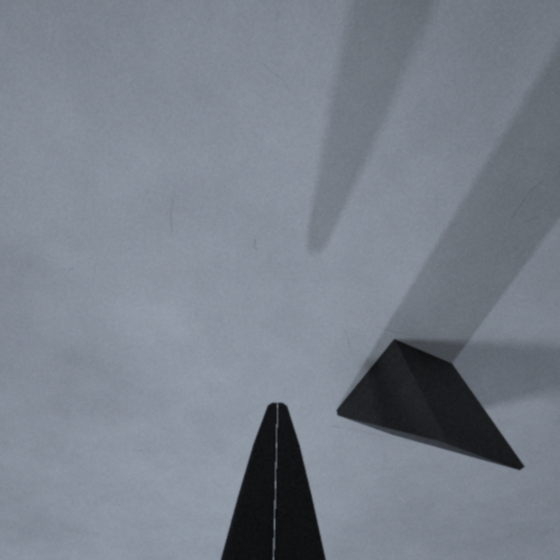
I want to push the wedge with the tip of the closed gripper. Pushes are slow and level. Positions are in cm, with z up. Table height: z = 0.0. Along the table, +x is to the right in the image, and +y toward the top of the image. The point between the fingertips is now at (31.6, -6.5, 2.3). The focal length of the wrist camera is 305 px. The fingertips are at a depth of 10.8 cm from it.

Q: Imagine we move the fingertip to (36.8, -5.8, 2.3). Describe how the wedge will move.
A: It slides, and turns clockwise by about 30° (seen from above).

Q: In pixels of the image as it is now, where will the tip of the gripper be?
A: (431, 394)

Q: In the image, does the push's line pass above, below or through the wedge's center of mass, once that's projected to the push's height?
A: Above it

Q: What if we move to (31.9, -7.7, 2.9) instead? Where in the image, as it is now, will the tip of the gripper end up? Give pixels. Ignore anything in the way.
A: (285, 443)
